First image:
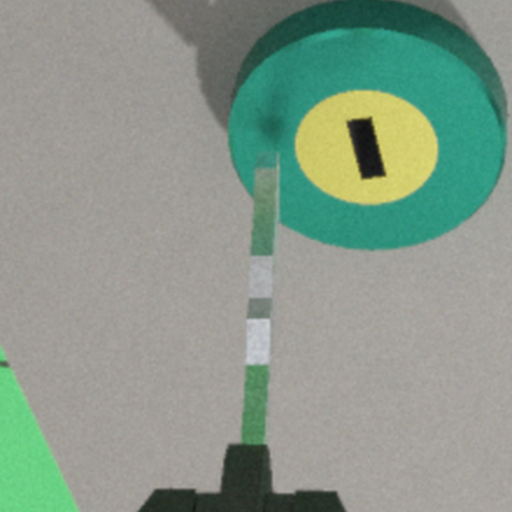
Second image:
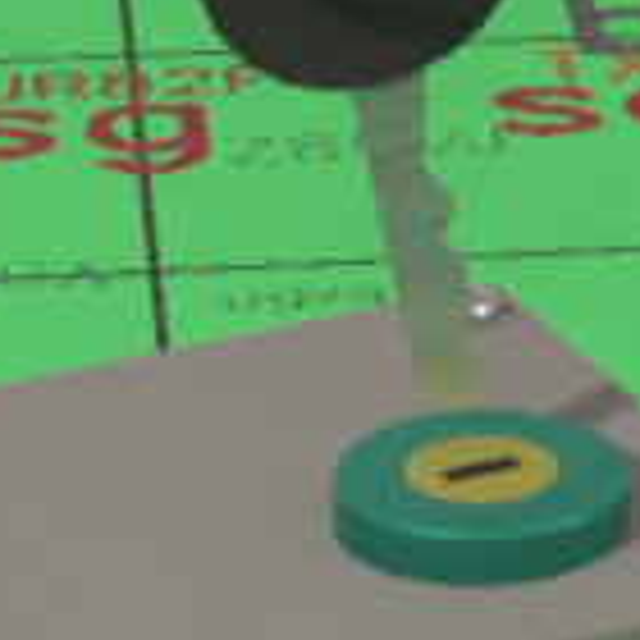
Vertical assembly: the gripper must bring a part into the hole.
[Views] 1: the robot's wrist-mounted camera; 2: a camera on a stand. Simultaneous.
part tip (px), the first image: (268, 157)
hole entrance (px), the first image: (366, 148)
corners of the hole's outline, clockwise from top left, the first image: (345, 119), (371, 116), (387, 176), (361, 179)
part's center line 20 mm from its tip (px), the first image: (259, 357)
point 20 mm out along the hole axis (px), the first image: (351, 312)
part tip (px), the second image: (460, 404)
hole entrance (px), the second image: (481, 469)
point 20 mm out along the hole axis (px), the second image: (482, 238)
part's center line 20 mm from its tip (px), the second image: (412, 189)
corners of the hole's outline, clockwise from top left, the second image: (438, 472), (512, 455), (525, 466), (451, 483)
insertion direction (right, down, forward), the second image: [-0.05, 0.95, 0.31]
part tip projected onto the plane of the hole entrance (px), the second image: (460, 426)
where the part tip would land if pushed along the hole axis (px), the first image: (270, 142)
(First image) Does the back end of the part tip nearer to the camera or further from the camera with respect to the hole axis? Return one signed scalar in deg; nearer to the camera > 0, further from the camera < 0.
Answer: -12
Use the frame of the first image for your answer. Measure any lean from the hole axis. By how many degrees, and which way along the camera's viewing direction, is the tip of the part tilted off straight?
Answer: 12° toward the camera
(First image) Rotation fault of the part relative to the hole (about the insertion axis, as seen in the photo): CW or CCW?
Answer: CW
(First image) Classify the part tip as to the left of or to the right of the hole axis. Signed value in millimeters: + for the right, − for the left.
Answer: -8.2
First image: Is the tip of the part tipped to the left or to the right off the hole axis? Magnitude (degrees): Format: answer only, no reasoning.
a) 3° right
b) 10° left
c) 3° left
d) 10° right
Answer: c
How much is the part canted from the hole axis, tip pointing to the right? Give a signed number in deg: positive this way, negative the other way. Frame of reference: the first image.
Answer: -3
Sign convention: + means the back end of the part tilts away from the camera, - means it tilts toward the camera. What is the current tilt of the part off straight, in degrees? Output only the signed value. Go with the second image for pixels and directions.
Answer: -5
